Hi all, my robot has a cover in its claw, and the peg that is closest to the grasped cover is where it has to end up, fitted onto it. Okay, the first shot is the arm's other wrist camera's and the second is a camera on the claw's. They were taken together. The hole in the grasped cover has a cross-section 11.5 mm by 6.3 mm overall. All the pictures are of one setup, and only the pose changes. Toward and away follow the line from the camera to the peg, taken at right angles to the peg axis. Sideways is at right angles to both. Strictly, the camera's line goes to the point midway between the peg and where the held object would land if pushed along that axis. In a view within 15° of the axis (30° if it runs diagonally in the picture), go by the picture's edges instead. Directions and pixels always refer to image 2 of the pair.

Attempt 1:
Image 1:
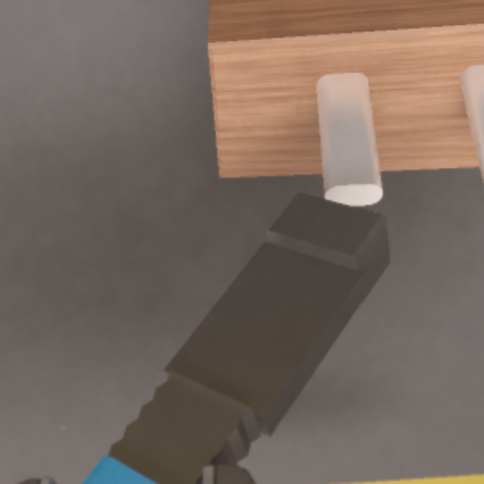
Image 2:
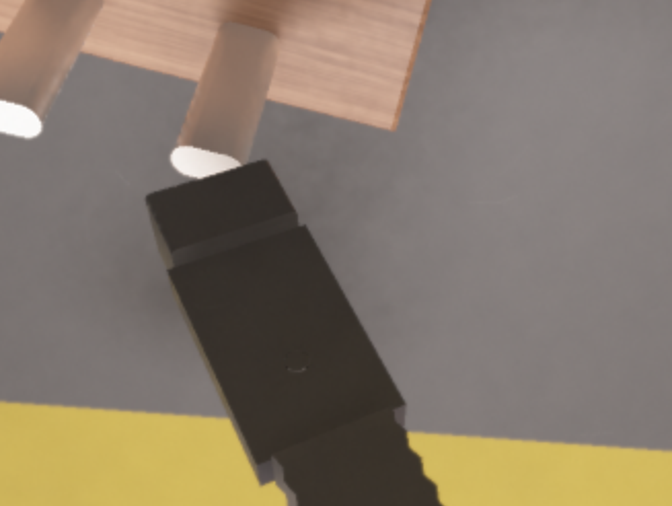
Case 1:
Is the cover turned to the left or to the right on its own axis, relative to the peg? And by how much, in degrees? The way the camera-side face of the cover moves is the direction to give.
Left, 10.9°
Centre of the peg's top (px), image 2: x=207, y=165
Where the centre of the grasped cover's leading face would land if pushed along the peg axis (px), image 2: x=223, y=169

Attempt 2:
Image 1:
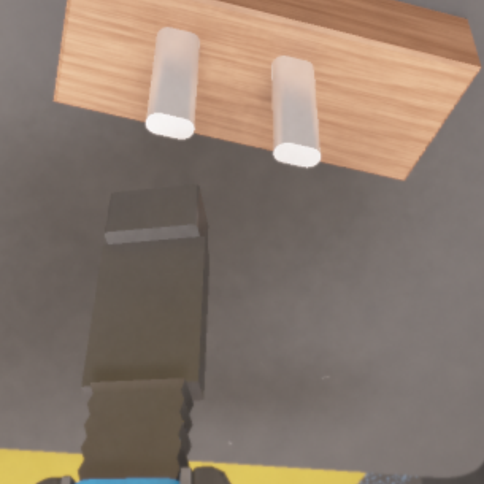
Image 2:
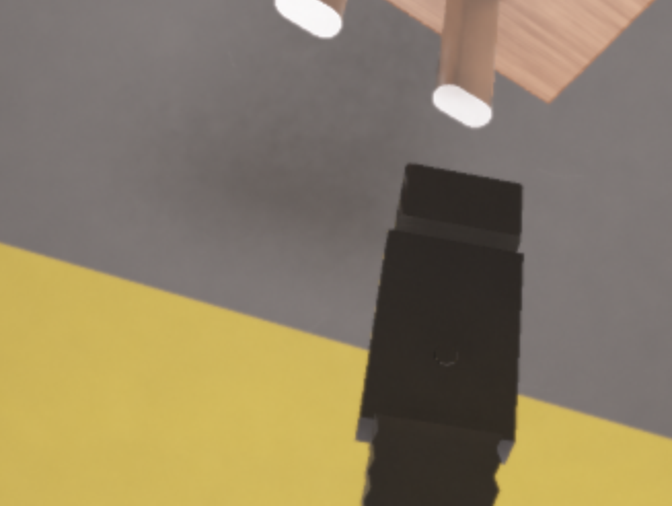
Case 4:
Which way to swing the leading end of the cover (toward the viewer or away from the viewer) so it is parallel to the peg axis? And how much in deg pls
0.0°
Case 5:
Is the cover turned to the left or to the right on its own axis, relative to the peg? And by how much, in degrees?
Left, 24.4°
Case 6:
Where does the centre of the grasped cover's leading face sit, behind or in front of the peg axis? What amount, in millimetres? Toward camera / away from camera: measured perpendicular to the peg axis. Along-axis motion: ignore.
In front, 1 mm
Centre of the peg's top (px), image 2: x=462, y=106
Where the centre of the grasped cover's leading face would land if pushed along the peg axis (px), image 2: x=468, y=100
